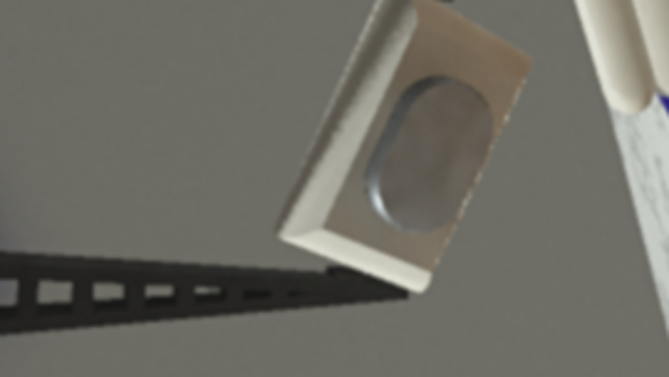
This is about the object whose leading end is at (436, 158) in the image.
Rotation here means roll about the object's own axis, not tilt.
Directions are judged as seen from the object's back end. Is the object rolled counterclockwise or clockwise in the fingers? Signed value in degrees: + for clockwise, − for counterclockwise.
-17.1
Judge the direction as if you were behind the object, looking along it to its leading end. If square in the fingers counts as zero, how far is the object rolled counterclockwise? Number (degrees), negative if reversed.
17.1
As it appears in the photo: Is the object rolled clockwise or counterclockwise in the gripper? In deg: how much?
Clockwise, 17.1 degrees
